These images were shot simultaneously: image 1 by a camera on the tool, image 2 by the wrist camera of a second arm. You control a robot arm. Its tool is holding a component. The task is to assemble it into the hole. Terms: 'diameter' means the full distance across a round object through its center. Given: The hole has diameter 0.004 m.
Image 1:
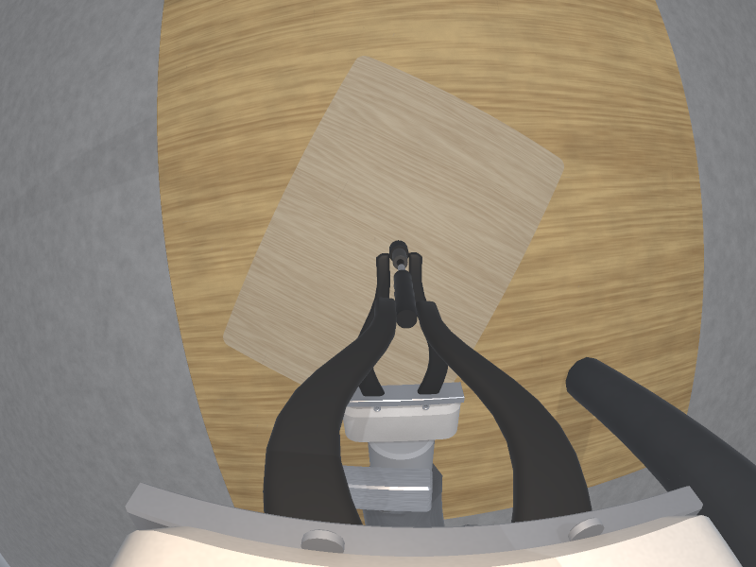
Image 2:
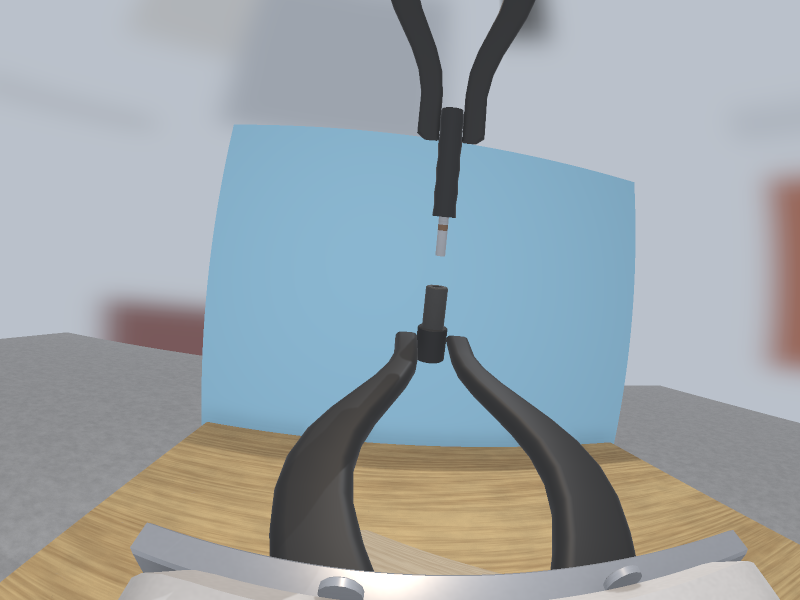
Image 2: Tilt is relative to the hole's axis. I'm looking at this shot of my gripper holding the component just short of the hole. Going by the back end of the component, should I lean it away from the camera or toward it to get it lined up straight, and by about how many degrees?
Away from the camera, 3°

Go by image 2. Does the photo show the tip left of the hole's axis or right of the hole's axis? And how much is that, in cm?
Left, 0.01 cm
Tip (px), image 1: x=401, y=267
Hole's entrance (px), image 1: x=400, y=262
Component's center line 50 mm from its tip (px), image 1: x=406, y=315
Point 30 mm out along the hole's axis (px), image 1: x=403, y=283
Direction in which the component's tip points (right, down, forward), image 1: [0.02, -0.40, 0.92]
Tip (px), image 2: x=440, y=255
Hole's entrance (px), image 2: x=437, y=286
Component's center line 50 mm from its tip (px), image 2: x=452, y=117
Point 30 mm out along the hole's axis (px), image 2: x=445, y=203
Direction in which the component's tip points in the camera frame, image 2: [-0.08, 0.97, 0.24]
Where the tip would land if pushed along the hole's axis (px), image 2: x=437, y=286
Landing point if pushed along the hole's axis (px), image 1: x=400, y=260
